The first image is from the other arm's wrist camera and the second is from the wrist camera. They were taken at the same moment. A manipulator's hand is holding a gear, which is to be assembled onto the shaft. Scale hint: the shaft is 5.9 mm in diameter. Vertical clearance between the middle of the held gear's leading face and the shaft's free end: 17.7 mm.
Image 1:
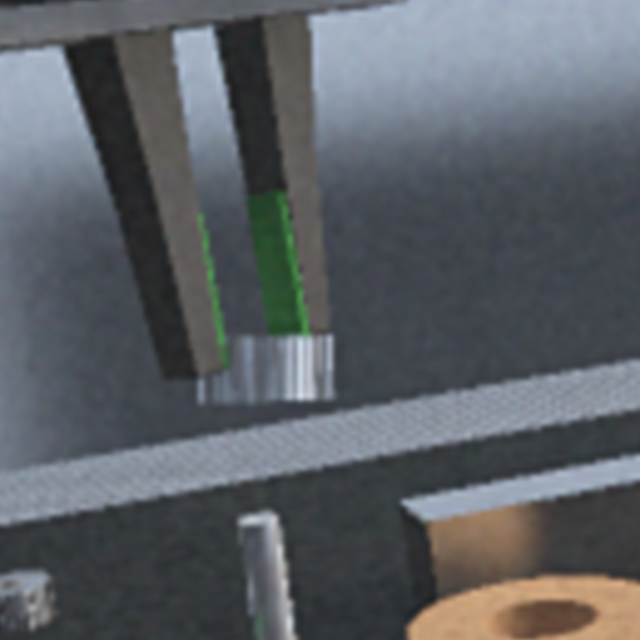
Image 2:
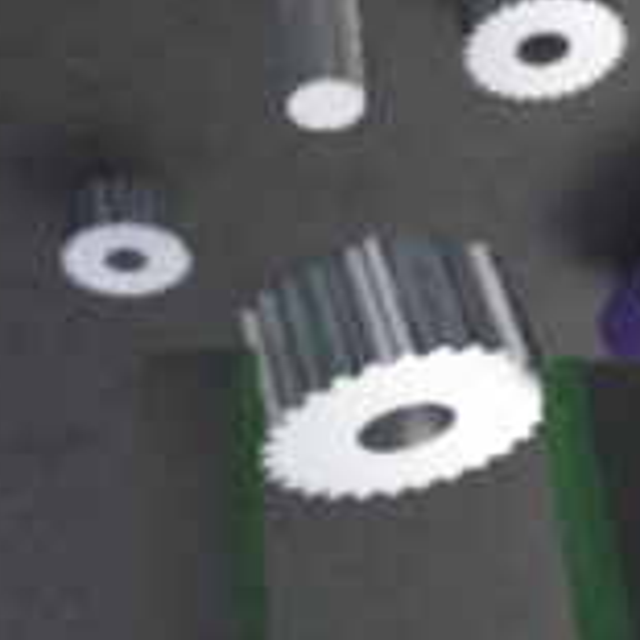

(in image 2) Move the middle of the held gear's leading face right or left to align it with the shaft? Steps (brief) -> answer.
Leading end at [371, 315], shaft at [326, 105]
Gap along the axis ≈ 17.7 mm
Pushed straight on, it lands at [354, 126]
Its miss has a component of 26.5 px right
Scale that way ≈ 12.6 px/mm
Offset = 26.5 / 12.6 = 2.1 mm
=> Left

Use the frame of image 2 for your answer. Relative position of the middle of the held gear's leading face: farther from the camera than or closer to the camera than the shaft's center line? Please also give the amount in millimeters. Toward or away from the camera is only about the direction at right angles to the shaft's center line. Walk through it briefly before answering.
Image 2: leading end at [371, 315], shaft at [326, 105]
Image 1: leading end at [265, 399], shaft at [258, 518]
Let g be the gap along the axis, d the offset away from image 2's camera, and s the offset to the right in image 2
s ≈ 2.1 mm
In image 2 it looks 15.6 mm out along the axis: 0.78 g + 0.63 d - 0.01 s = 15.6
In image 1 it looks 17.3 mm out along the axis: 0.97 g - 0.12 d + 0.22 s = 17.3
Solving: g = 17.7 mm, d = 2.9 mm
=> 2.9 mm farther

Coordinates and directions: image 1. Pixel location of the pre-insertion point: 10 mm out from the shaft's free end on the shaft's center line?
[249, 453]

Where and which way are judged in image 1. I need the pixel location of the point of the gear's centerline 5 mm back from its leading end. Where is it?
[265, 366]

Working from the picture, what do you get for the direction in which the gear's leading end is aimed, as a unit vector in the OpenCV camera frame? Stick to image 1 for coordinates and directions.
[0.02, 0.99, -0.14]

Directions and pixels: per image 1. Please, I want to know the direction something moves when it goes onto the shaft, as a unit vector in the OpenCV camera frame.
[0.13, 0.99, 0.02]

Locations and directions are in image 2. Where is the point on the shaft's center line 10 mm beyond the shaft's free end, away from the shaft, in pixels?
[333, 208]

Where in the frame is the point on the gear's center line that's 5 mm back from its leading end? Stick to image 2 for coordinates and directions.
[390, 374]

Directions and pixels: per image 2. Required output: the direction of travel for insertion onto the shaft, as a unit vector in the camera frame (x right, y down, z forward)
[0.03, -0.77, 0.63]

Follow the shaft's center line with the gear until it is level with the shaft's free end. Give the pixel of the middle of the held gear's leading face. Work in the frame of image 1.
[281, 514]

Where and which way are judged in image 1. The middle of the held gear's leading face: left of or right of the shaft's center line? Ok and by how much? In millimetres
3.6 mm right

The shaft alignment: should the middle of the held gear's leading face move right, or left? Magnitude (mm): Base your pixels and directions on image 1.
3.6 mm left
